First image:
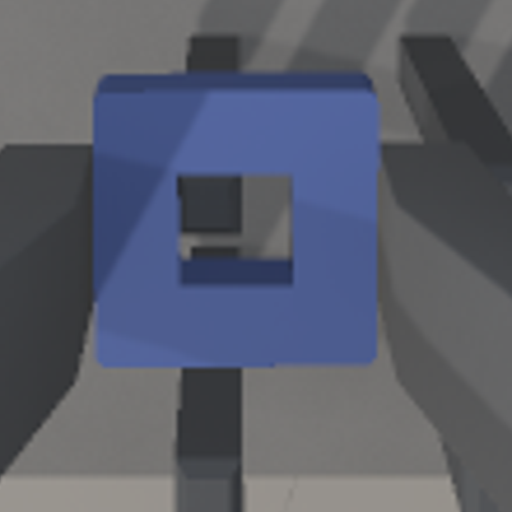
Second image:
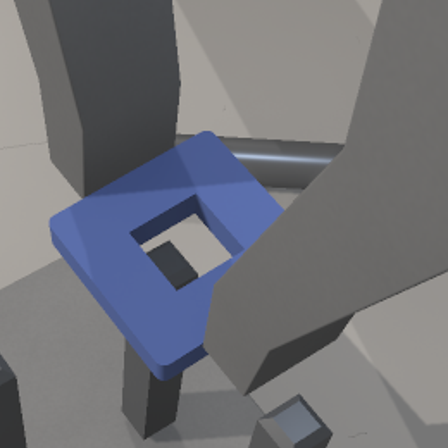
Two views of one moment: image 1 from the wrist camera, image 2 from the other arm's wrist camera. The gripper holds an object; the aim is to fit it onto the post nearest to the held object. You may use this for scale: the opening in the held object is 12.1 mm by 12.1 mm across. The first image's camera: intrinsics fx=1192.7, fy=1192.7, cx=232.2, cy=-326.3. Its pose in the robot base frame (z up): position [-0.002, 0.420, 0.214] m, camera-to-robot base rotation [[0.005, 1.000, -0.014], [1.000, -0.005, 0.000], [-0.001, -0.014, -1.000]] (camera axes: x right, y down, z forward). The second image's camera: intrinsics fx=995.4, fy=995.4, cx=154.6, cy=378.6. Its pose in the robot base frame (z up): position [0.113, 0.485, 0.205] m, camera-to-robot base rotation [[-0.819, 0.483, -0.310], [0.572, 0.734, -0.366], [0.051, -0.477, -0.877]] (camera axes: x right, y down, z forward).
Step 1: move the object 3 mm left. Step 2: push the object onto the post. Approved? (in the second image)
Not yet. Swing the object's back end 3° right and 3° to the far side, pivoting on its leading end. Then make that move, and guide it straight on.
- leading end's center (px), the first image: (235, 205)
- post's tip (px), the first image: (207, 206)
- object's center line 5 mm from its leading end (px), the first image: (235, 229)
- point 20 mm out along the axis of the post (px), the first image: (202, 297)
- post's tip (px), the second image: (164, 262)
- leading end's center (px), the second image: (185, 260)
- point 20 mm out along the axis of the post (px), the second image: (172, 177)
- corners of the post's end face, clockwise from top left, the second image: (141, 258), (167, 244), (186, 266), (160, 281)
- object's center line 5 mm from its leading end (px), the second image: (186, 241)
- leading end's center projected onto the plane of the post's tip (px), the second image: (184, 272)
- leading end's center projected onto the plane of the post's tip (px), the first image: (235, 192)
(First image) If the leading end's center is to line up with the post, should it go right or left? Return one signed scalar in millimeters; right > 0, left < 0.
-3
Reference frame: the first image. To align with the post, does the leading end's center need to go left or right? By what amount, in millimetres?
3 mm left
